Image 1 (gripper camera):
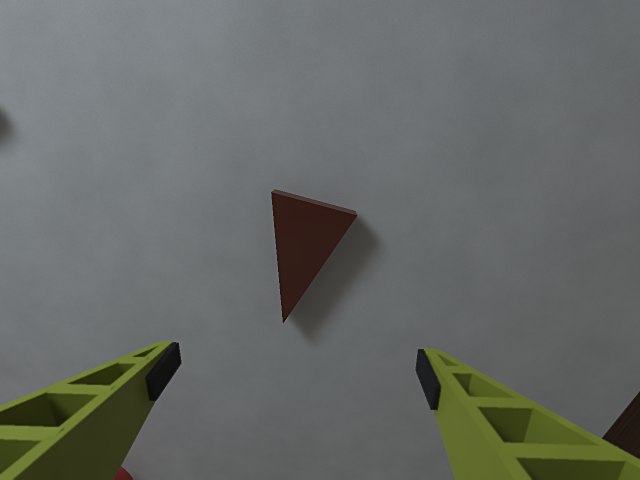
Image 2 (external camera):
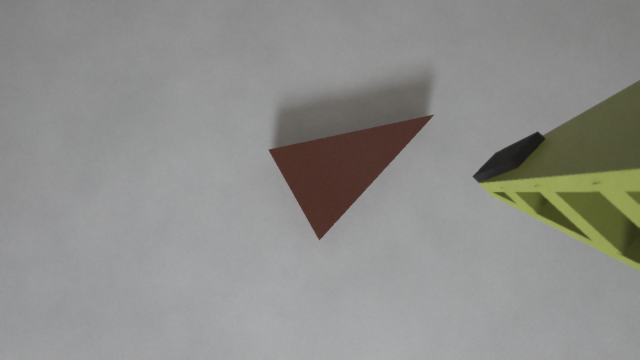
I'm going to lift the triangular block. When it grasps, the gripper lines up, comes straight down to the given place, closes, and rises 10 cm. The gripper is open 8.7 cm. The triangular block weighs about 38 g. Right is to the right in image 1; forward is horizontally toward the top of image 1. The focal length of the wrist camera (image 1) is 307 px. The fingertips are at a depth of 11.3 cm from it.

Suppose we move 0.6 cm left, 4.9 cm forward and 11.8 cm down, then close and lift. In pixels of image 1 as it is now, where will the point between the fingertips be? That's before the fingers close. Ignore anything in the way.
[304, 184]

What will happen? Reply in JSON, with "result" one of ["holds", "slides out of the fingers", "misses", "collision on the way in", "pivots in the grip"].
{"result": "slides out of the fingers"}
